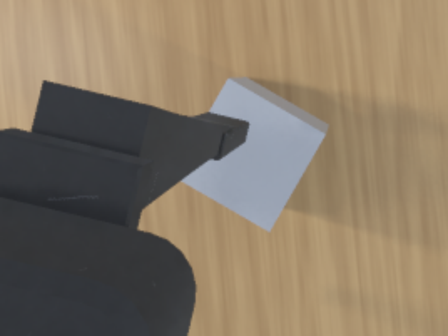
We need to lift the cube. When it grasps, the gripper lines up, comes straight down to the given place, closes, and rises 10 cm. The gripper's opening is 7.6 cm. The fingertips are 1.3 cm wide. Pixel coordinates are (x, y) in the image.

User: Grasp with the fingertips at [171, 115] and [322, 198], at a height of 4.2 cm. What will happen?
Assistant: It's held firmly, and lifts cleanly.
